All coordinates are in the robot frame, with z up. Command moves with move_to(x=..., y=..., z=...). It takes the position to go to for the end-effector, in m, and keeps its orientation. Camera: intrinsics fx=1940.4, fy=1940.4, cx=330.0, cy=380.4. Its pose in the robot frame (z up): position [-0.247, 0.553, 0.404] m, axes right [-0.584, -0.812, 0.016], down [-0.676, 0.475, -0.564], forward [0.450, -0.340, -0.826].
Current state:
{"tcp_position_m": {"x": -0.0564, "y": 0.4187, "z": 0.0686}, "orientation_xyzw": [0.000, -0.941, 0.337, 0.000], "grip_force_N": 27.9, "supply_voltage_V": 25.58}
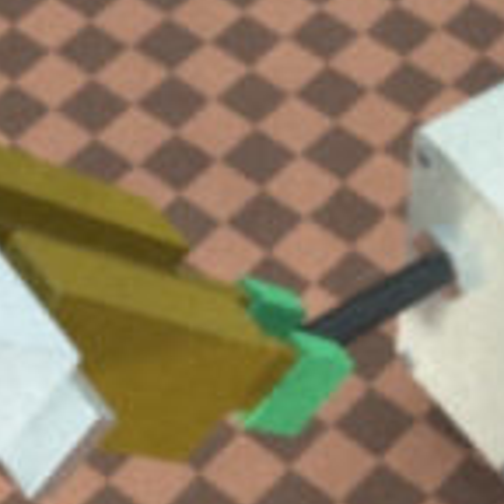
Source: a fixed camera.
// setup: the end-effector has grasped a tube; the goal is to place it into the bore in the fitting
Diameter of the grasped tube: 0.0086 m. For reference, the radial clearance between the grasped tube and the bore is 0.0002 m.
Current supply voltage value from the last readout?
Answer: 25.58 V
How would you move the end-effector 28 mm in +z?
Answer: move_to(x=-0.0564, y=0.4187, z=0.0966)
